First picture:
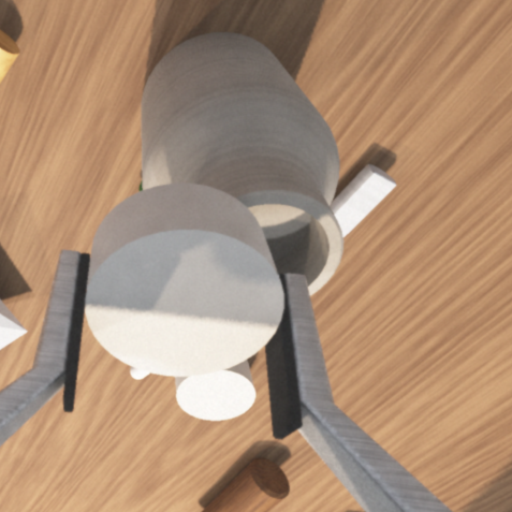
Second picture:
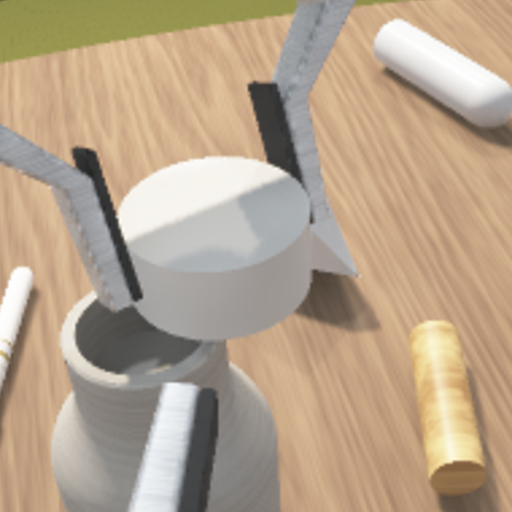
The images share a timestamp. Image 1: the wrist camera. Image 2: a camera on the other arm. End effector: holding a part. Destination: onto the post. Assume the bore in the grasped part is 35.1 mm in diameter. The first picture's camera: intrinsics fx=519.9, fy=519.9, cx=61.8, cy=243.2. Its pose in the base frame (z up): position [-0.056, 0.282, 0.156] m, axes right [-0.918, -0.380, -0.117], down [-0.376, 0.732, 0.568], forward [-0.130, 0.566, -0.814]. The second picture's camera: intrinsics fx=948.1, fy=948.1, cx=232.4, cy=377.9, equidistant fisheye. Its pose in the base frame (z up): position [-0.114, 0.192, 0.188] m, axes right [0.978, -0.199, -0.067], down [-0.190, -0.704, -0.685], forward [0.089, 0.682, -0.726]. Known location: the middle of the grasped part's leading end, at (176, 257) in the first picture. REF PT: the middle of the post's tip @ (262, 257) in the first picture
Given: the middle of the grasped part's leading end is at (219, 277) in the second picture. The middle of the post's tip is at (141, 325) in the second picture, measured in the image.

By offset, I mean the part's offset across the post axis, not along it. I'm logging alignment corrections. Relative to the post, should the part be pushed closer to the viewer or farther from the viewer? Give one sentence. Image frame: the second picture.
It should be pushed closer to the viewer.
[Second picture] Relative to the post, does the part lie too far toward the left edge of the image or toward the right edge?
It lies too far toward the right edge.
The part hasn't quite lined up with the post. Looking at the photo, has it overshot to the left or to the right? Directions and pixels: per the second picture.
It has overshot to the right.
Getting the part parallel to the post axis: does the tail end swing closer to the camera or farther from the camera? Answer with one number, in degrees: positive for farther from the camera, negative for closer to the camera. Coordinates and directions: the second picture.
0
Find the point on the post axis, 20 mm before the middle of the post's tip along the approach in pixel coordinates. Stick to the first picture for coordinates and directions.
(283, 319)
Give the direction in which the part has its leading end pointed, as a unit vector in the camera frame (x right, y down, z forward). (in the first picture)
[0.12, -0.57, 0.81]
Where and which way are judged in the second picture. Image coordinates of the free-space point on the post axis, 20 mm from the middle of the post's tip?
(127, 248)
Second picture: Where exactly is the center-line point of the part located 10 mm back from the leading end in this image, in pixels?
(216, 239)
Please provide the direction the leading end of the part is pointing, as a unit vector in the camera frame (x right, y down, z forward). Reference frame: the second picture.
[0.07, 0.68, 0.73]
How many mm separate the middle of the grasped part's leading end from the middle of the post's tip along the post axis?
2.6 mm
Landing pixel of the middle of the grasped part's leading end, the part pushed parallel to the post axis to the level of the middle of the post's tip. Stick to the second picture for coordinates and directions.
(220, 287)
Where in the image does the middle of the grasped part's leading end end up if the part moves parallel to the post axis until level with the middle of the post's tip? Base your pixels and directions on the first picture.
(175, 251)
